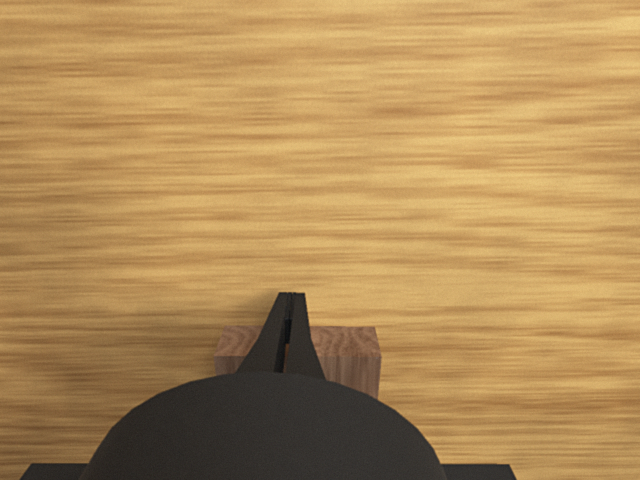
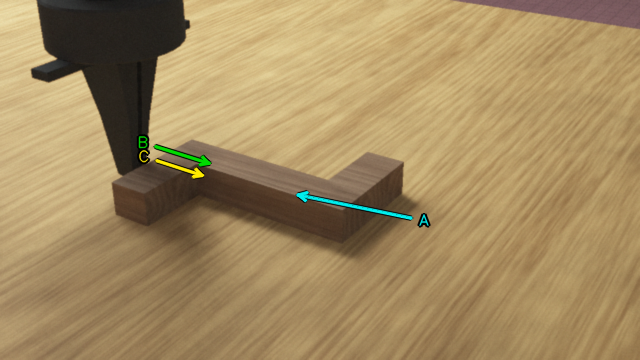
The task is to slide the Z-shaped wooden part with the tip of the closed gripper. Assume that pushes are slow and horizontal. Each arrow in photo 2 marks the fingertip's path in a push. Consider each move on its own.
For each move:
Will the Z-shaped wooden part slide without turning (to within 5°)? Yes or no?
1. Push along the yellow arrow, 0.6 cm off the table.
Yes
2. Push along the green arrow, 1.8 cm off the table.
Yes
